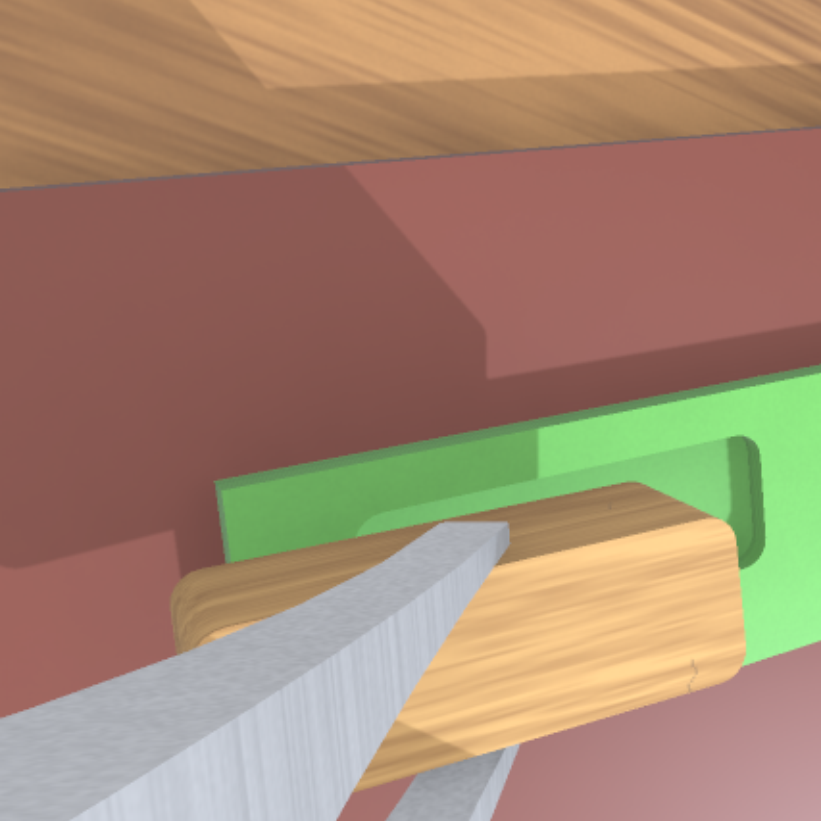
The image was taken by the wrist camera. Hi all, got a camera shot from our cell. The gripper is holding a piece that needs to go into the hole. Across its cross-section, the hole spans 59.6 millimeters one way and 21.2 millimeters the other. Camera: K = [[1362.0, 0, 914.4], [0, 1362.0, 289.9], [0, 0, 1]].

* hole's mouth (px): (579, 542)
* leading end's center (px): (440, 600)
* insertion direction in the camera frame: [-0.58, -0.11, 0.81]
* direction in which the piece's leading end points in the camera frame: [-0.54, -0.05, 0.84]
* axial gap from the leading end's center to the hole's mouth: 11 mm
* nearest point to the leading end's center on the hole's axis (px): (609, 564)
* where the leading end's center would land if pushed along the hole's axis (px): (415, 575)
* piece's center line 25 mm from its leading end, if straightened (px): (506, 667)
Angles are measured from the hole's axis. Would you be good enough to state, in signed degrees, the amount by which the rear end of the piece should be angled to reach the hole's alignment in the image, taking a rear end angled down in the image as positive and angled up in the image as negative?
+4°
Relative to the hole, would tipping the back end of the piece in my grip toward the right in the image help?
Yes
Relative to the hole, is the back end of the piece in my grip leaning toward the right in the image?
No
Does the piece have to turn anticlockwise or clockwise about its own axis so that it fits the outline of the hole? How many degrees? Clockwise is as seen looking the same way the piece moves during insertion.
anticlockwise, 1 degree
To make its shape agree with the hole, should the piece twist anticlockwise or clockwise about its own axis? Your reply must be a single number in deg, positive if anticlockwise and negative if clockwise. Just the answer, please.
1
